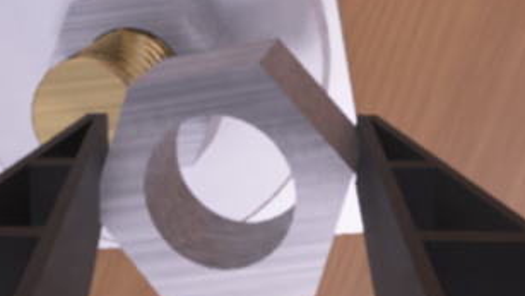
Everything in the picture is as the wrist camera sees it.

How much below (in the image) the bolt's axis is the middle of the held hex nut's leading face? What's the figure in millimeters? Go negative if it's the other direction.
2.3
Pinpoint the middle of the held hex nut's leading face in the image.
(243, 152)
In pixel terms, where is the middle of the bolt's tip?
(84, 118)
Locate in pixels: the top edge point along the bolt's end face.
(84, 62)
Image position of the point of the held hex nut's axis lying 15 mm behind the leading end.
(221, 187)
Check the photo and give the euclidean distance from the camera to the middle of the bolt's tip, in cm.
16.4 cm
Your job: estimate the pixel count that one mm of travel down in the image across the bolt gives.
6.2
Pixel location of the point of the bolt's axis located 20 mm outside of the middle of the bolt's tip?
(32, 157)
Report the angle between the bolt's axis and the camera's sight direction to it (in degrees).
27°
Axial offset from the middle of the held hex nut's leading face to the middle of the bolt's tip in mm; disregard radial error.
3.3 mm
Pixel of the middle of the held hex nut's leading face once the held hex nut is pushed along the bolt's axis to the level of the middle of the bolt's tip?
(247, 146)
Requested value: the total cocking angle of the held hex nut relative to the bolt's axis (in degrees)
1°
